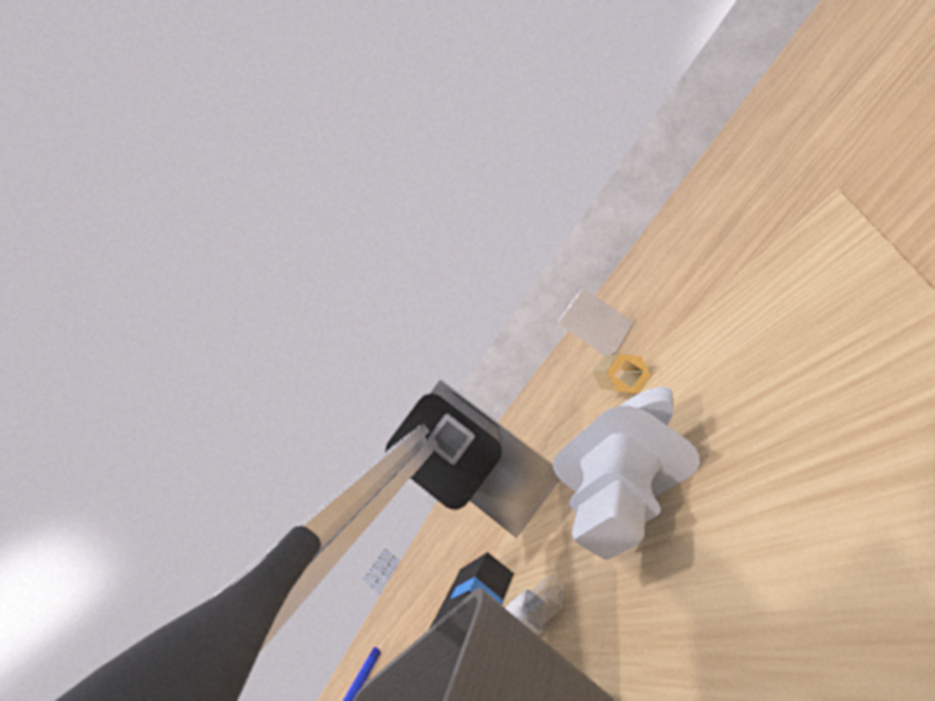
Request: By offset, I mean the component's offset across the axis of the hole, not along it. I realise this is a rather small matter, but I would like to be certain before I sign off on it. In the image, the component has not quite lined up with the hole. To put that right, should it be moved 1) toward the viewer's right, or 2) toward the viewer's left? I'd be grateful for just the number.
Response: 1
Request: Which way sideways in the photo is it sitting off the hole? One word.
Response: left
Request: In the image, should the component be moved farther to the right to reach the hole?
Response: Yes
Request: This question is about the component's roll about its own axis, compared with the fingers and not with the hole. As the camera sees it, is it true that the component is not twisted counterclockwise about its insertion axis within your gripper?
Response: Yes
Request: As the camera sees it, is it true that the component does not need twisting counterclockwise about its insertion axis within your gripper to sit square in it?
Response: No
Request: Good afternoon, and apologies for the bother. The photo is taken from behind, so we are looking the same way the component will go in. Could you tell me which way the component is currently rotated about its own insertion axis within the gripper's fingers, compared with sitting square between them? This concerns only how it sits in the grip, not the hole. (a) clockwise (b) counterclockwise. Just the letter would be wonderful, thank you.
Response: a
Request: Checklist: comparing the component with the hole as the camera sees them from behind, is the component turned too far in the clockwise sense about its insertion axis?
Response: Yes
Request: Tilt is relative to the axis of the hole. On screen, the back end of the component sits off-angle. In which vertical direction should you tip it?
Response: Up
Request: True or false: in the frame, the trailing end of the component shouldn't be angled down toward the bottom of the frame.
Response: True
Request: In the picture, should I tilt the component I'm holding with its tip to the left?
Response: Yes
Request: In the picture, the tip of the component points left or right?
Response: right
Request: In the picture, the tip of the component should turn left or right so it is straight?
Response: left
